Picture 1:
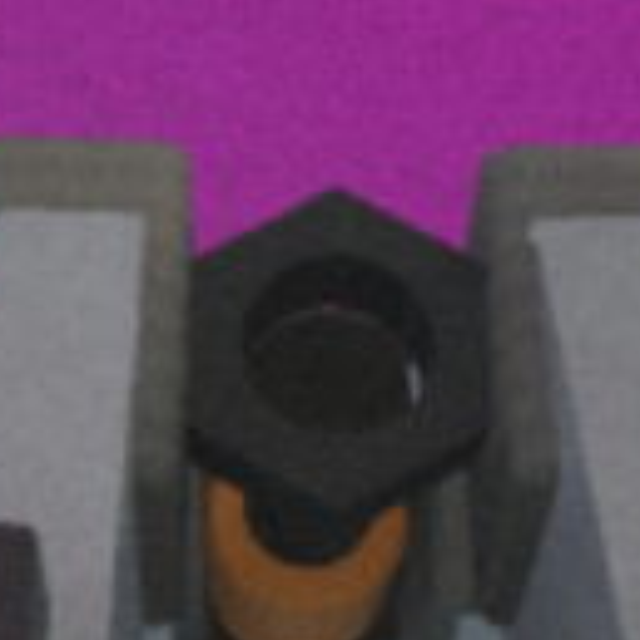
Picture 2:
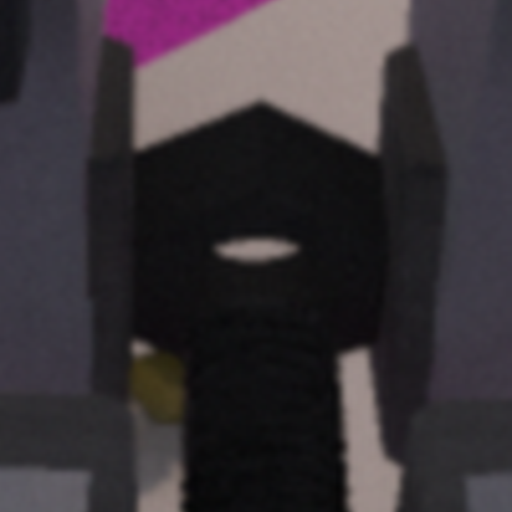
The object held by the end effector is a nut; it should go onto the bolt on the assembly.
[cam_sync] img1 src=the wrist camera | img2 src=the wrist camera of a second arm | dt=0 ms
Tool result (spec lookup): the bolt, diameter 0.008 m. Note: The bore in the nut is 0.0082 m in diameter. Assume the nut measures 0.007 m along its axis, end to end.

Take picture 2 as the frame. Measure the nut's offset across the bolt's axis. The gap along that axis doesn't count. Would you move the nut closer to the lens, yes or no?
No
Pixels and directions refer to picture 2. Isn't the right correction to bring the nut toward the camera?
No
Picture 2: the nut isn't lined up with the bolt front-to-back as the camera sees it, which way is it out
forward, toward the camera
